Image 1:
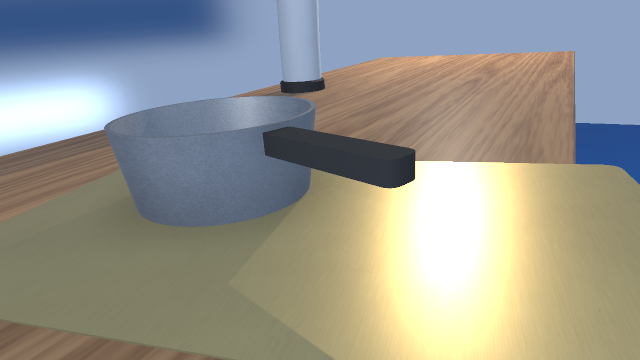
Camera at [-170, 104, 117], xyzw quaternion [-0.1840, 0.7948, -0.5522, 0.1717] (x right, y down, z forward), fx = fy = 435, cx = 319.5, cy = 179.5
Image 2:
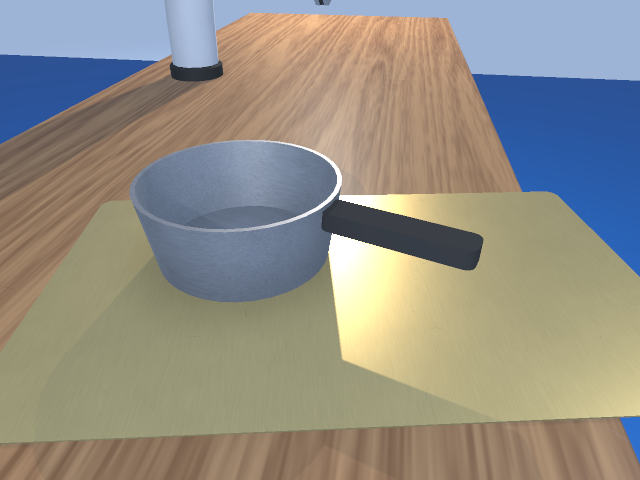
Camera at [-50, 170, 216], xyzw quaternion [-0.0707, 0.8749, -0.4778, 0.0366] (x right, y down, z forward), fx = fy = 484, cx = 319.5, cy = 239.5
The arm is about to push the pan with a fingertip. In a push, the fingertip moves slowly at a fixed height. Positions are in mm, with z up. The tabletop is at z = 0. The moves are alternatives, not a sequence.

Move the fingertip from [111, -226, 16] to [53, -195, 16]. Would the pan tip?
No

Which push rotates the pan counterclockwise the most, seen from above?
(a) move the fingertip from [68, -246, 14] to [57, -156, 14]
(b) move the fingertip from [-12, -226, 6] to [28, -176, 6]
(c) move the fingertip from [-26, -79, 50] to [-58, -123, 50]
(c)
